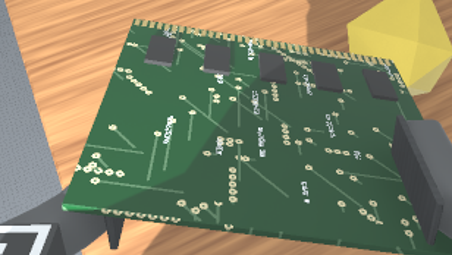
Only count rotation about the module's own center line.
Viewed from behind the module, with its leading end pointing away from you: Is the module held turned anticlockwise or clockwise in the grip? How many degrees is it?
11° clockwise
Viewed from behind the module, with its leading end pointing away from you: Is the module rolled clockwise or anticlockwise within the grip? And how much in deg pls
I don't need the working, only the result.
11° clockwise
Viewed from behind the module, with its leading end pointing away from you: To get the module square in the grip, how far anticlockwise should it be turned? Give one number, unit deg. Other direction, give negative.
+11
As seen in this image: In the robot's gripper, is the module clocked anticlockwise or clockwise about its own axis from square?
clockwise
